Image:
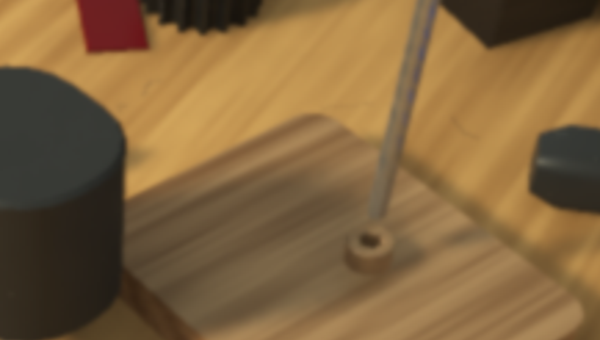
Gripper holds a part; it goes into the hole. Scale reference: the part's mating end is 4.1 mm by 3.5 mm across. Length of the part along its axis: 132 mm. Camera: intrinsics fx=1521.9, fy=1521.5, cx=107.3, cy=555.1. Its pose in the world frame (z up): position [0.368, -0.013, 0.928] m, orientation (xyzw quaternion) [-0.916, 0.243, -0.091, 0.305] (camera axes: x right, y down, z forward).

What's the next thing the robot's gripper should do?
Swing the part's tail end 3° towards the camera, pivoting on its lower end. Turn it 8° counterclockwise, as seen from its tail end. Then guide it straight in.
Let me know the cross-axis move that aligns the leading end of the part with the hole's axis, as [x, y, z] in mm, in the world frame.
[0.0, 0.1, 0.0]
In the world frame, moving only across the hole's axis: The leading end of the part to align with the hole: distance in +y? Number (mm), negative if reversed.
+0.1
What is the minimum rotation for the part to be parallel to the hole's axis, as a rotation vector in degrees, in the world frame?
[1, -3, 0]
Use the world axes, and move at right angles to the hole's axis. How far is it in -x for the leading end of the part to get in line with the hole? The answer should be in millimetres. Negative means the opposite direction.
0.0
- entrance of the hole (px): (370, 239)
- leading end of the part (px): (376, 214)
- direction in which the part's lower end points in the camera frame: [-0.06, 0.63, 0.77]
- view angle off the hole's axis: 50°
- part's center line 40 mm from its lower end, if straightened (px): (413, 34)
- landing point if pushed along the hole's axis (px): (371, 239)
